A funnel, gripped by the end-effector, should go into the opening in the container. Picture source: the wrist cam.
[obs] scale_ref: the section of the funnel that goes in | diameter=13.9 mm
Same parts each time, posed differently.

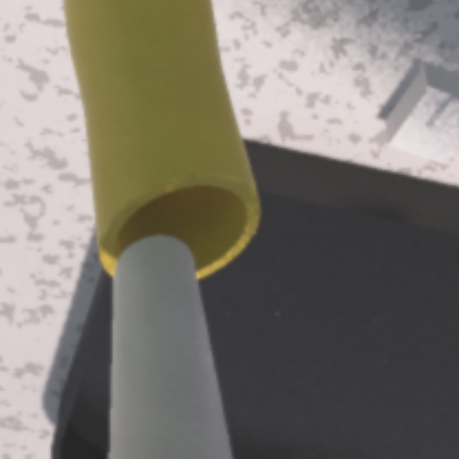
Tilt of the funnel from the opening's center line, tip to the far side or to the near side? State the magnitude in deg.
far side, 14 degrees
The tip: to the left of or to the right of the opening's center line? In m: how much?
left, 0.0047 m
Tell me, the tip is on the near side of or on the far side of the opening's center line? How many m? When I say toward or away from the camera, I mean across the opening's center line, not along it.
near side, 0.0007 m
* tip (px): [154, 270]

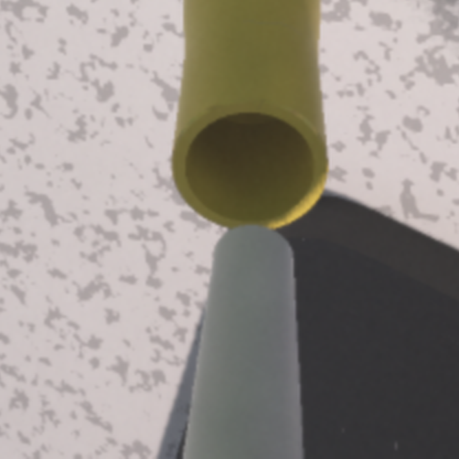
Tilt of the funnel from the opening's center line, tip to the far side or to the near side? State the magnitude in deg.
near side, 2 degrees
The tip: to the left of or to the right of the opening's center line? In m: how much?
right, 0.0006 m
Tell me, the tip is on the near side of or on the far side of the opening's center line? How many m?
far side, 0.0035 m
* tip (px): [253, 256]

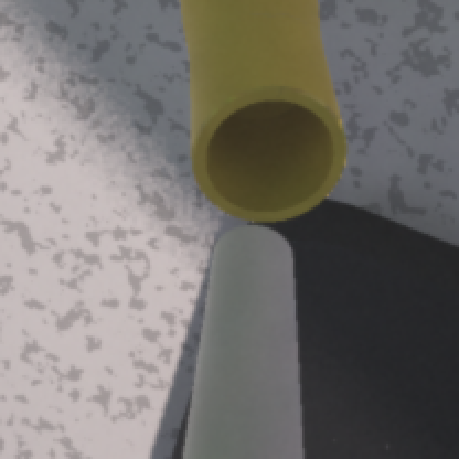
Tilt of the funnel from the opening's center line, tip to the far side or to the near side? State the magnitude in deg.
near side, 3 degrees
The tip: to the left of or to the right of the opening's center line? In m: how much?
left, 0.0041 m
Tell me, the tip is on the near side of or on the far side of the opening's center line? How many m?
far side, 0.0044 m
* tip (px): [253, 256]

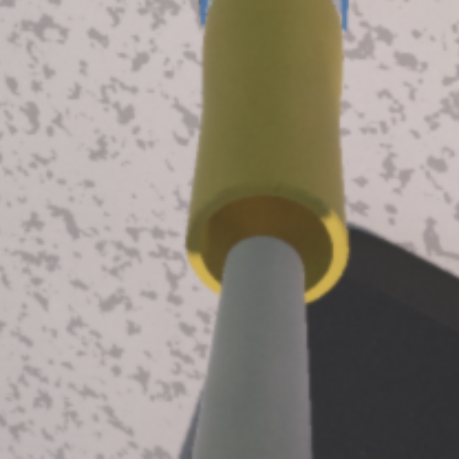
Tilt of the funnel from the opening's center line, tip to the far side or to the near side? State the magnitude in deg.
far side, 4 degrees
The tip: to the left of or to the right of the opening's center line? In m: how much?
left, 0.0002 m
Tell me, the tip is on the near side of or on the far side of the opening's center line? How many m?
near side, 0.0028 m
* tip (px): [264, 270]
